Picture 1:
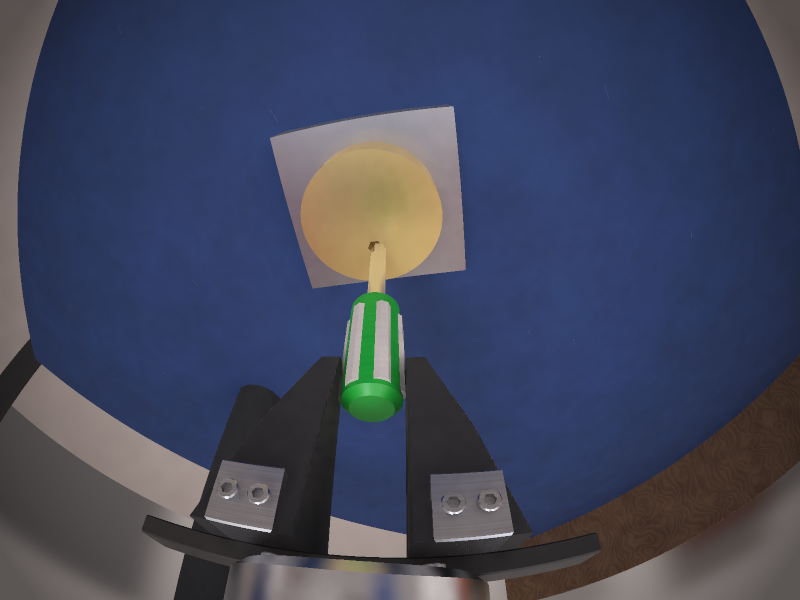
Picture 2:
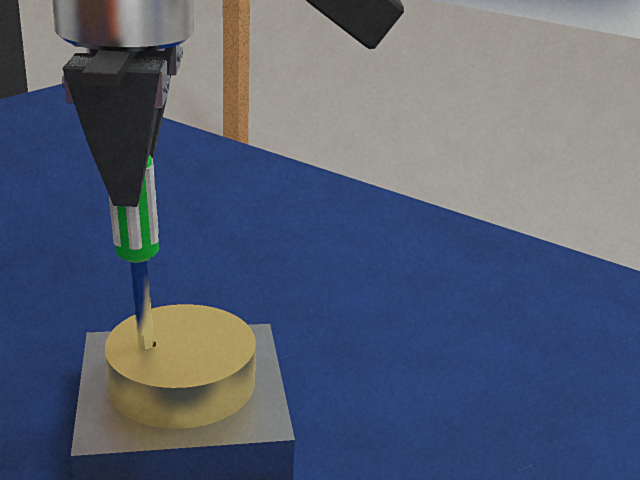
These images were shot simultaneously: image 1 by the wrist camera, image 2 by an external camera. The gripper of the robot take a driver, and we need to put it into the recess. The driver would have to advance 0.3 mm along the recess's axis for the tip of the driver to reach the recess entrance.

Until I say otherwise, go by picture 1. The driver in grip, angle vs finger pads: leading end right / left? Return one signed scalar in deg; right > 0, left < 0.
-2
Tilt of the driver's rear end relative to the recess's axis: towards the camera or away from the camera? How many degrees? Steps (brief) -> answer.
If it were straight, the driver would be seen about 27° from end-on
It's seen about 28° from end-on
Its rear end leans 28 - 27 = 1° away from the camera, so its leading end points towards the camera
Final answer: Away, 1°
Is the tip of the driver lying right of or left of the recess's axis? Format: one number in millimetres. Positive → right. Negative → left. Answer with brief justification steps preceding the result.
Leading end at (378, 248), recess at (375, 247)
Gap along the axis ≈ 0.3 mm
Pushed straight in, it lands at (378, 248)
Its miss has a component of 3.5 px right
Scale that way ≈ 1.66 px/mm
Offset = 3.5 / 1.66 = 2.1 mm
Final answer: 2.1
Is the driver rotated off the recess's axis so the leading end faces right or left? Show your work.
Leading end at (378, 248)
50 mm back along its center line: (376, 297)
If it were straight, that would be at (373, 295)
The difference has a component of 3.0 px right
At about 2.08 px/mm, that's 3.0 / 2.08 = 1.4 mm
Its rear end leans asin(1.4 / 50) = 2° that way, so its leading end points left
Final answer: Left
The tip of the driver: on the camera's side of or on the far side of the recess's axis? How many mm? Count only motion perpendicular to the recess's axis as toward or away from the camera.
Far side, 0.6 mm
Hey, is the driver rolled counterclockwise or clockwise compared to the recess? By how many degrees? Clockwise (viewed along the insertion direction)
Clockwise, 8°
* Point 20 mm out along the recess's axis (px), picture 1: (373, 263)
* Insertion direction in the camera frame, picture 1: [0.00, -0.57, 0.82]
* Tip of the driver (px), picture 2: (146, 345)
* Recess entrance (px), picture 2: (148, 344)
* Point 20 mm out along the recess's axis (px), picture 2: (147, 313)
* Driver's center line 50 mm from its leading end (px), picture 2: (139, 268)
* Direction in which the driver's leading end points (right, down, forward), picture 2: [-0.02, 0.88, 0.47]
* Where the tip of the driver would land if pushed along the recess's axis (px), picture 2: (146, 346)
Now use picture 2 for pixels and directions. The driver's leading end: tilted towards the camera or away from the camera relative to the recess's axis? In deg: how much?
Away, 1°
